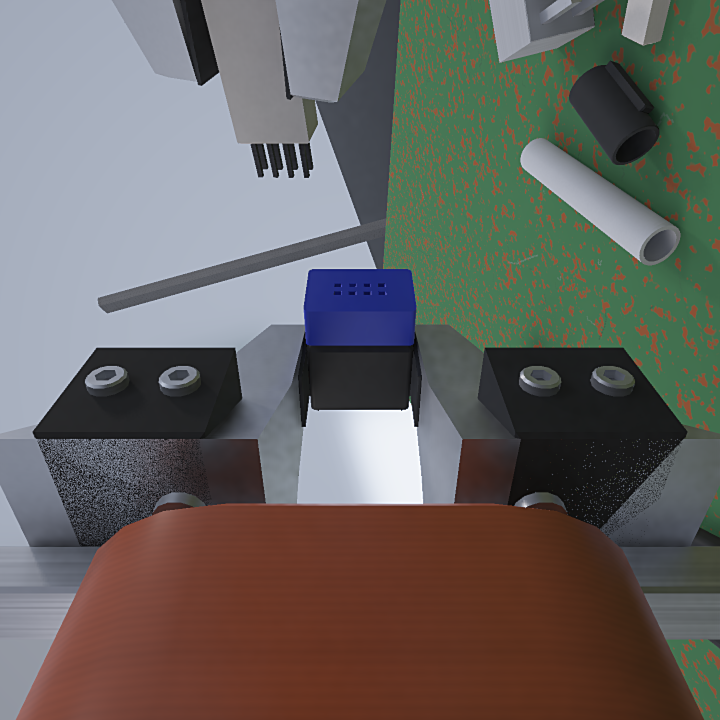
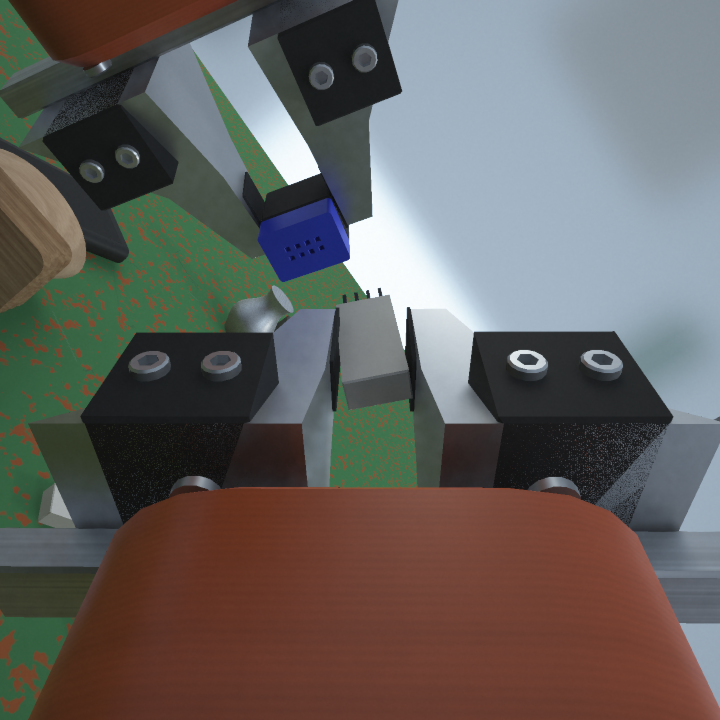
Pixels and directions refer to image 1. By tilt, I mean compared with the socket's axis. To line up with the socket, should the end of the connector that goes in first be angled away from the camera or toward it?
toward
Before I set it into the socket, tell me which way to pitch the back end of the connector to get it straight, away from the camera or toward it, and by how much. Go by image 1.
Away from the camera by 6.8°
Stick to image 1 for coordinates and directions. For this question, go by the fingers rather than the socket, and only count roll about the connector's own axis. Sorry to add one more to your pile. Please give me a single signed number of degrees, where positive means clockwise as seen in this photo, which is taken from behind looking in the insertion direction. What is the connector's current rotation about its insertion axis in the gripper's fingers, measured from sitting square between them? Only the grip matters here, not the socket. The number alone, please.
-9.5
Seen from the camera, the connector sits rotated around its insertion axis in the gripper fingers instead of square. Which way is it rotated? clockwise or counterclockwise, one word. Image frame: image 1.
counterclockwise
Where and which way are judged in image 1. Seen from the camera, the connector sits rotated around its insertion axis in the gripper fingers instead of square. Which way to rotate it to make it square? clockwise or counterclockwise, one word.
clockwise
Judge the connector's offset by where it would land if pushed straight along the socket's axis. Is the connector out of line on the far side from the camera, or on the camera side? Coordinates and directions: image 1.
On the far side from the camera, 7 mm.
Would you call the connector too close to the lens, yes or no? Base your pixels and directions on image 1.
No
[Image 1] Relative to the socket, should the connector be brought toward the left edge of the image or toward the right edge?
It should be brought toward the right edge.
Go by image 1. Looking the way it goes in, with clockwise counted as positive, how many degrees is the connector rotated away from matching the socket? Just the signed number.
+10.3
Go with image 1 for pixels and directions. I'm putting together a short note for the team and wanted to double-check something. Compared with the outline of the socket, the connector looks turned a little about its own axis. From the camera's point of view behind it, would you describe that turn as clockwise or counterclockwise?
Clockwise
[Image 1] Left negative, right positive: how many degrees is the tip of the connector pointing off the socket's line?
5.5°
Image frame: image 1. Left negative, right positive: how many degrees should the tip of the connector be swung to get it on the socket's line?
-5.5°
